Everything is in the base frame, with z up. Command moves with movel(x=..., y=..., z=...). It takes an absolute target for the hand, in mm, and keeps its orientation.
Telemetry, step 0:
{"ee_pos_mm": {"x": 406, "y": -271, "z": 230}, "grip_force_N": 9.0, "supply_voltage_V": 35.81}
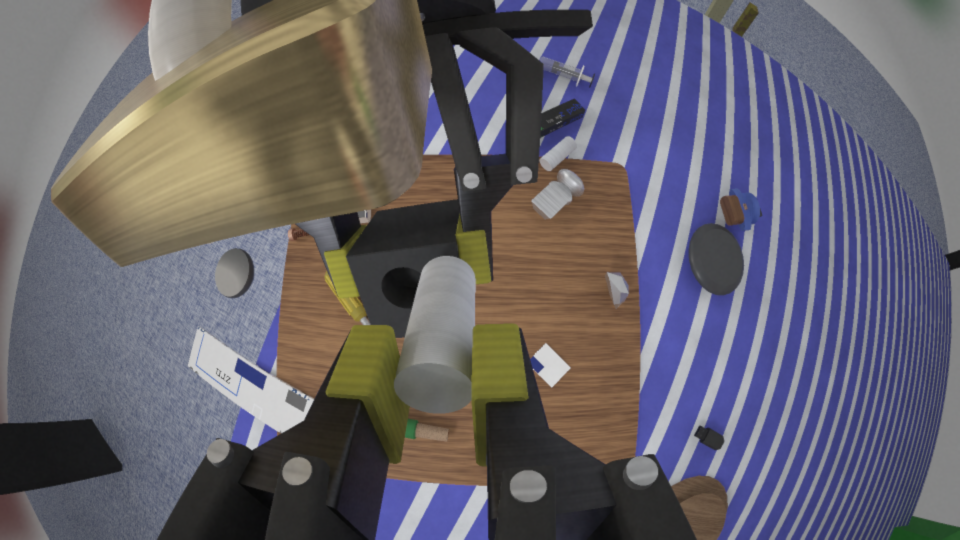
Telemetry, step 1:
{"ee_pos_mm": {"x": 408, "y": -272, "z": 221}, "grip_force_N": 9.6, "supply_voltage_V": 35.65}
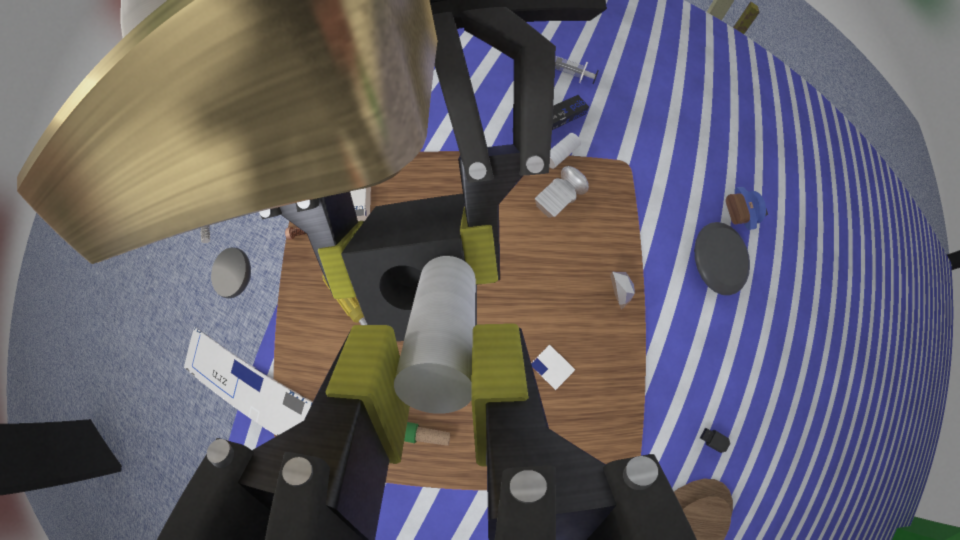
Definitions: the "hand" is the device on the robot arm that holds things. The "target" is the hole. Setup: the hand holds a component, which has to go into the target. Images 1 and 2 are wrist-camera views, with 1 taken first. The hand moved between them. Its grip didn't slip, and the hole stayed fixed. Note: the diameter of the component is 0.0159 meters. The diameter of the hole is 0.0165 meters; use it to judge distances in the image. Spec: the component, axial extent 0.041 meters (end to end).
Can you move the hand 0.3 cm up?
movel(x=408, y=-272, z=224)
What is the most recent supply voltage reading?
35.65 V
